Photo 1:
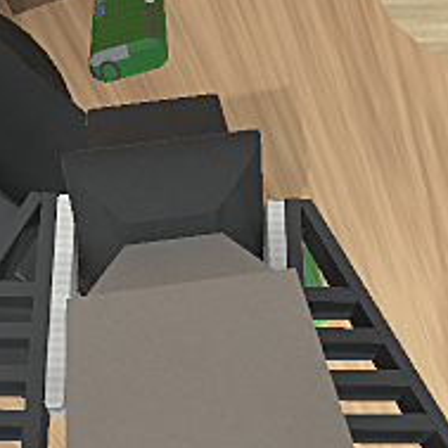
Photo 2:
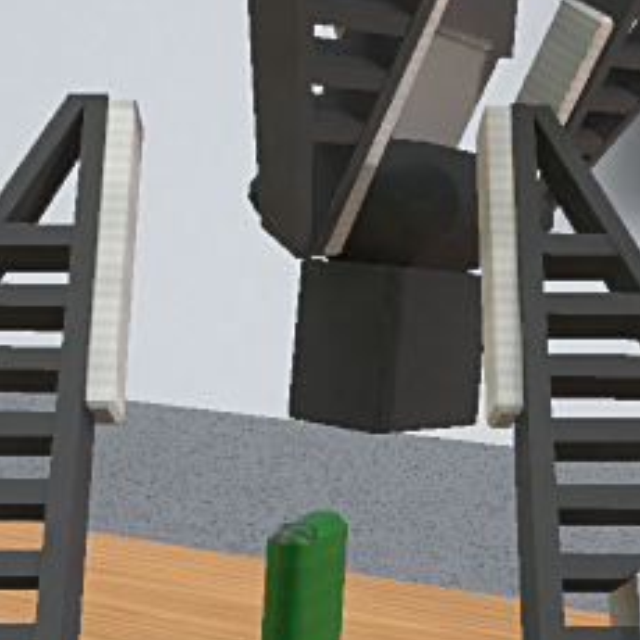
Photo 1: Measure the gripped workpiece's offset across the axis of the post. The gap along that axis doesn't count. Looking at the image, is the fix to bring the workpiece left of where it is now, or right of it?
The fix is to bring it left.
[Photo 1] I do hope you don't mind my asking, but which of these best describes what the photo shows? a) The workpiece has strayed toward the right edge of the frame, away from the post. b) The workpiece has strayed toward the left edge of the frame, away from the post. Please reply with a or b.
a
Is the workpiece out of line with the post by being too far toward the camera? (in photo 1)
No
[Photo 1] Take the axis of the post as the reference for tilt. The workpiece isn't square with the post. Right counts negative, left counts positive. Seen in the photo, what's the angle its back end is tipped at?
-3.1°
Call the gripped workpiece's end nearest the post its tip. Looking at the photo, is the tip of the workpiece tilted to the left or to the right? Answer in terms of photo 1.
To the left.
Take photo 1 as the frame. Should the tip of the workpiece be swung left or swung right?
It should be swung right.
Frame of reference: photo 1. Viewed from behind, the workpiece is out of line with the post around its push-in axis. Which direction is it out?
Clockwise
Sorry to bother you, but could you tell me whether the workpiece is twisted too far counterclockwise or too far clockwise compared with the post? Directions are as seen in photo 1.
Clockwise
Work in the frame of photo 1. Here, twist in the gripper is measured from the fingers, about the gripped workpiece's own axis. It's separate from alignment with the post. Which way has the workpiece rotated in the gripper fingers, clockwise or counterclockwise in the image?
Counterclockwise
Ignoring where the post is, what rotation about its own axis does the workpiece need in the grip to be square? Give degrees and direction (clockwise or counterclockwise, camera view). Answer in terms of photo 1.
6.7° clockwise
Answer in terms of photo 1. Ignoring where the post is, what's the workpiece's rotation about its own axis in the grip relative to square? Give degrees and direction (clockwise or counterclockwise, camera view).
6.7° counterclockwise
